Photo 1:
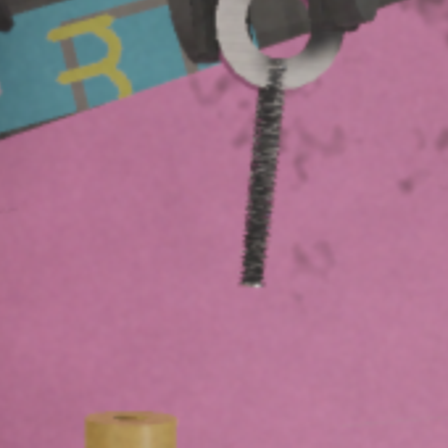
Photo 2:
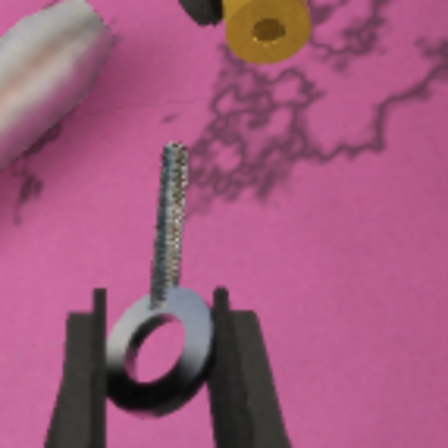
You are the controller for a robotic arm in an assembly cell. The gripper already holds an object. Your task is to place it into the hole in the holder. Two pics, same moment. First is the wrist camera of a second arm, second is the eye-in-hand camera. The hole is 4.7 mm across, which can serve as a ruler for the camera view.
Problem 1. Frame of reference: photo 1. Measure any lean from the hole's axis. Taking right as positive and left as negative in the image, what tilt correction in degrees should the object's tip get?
4.3°
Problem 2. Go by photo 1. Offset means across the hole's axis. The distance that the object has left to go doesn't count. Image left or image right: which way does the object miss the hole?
Image right
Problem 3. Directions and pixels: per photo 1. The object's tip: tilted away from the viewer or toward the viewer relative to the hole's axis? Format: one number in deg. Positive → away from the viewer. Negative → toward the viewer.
+0.6
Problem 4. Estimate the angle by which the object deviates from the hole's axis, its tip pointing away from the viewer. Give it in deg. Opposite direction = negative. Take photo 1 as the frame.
+0.6
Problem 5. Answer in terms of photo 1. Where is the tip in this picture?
[251, 286]
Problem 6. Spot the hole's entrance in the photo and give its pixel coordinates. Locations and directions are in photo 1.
[130, 417]
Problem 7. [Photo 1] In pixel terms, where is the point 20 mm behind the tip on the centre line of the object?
[266, 136]
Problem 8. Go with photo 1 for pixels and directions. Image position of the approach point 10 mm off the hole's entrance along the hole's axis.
[131, 348]
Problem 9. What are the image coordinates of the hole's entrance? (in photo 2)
[268, 31]
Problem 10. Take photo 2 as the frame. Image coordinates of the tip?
[175, 149]
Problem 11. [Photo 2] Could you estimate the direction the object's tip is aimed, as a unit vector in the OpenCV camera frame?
[0.10, -0.78, 0.62]
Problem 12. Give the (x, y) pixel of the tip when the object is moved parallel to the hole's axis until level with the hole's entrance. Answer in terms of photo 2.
[173, 68]
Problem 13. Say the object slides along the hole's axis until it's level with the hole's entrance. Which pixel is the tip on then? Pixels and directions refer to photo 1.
[247, 419]
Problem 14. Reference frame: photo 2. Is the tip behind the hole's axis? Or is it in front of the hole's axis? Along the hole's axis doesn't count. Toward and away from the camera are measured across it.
behind
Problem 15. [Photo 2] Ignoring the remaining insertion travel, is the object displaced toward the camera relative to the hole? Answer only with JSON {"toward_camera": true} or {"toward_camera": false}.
{"toward_camera": false}
